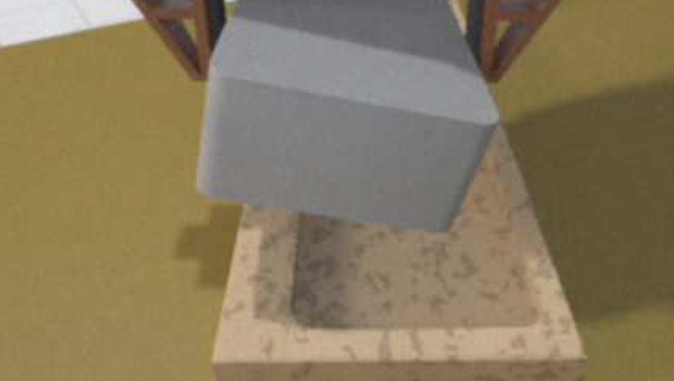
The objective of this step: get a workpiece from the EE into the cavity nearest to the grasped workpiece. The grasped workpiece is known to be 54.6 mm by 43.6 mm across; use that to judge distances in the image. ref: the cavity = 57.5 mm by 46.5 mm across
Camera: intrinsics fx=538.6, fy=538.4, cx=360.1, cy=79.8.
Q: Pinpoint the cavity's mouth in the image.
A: (405, 204)
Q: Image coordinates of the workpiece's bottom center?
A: (331, 120)
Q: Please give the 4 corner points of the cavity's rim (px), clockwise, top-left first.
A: (308, 121), (483, 121), (549, 327), (288, 329)
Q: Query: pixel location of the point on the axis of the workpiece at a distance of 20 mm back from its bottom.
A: (353, 34)
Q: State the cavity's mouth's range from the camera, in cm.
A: 12.3 cm
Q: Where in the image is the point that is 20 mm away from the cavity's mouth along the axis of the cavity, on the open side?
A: (412, 136)
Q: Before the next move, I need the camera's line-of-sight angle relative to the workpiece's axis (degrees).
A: 56°
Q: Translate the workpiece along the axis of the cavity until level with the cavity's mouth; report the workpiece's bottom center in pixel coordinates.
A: (332, 189)
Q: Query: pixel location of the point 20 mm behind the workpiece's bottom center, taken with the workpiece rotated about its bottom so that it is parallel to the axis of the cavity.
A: (329, 36)
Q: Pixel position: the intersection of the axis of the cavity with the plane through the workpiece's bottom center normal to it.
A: (412, 134)
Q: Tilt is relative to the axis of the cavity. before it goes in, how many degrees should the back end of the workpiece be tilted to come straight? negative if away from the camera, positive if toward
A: +5°
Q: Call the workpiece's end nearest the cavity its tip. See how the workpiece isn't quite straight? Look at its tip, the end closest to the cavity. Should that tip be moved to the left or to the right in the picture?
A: Right
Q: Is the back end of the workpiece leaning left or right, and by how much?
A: Right, 12°
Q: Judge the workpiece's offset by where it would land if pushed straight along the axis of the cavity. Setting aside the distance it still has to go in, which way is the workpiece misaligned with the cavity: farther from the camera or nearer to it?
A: Farther
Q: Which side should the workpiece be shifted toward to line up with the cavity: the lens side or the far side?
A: the lens side
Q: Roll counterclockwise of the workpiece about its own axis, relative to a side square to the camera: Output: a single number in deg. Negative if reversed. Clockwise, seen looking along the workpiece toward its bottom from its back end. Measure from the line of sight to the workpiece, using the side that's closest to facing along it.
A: 7
